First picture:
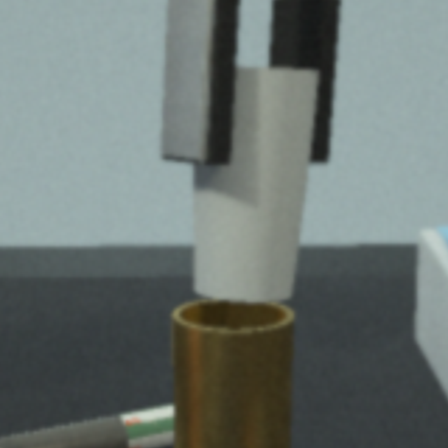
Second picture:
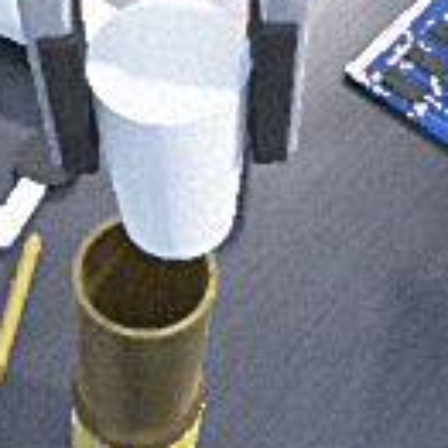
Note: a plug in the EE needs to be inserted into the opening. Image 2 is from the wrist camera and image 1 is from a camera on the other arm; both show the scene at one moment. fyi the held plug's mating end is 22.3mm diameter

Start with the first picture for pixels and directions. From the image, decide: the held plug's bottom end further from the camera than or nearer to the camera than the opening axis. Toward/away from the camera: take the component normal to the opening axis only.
nearer
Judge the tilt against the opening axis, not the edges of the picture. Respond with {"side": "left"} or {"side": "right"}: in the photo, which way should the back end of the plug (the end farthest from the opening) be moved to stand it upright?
{"side": "left"}
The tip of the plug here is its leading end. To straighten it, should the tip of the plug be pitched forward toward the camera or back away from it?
The tip should be pitched back away from the camera.
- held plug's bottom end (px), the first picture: (243,292)
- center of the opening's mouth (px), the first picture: (233,314)
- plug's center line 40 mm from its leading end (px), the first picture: (255,88)
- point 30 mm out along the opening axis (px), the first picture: (234,171)
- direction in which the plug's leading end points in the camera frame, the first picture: [-0.05, 0.98, 0.20]
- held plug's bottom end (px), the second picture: (178,210)
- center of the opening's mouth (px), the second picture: (145,272)
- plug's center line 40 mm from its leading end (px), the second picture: (169,73)
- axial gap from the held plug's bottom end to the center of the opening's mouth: 7 mm
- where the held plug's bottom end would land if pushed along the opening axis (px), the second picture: (175,232)
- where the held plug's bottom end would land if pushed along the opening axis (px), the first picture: (242,327)
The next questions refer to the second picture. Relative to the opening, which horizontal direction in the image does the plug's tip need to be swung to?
Left
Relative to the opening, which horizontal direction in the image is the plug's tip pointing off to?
Right
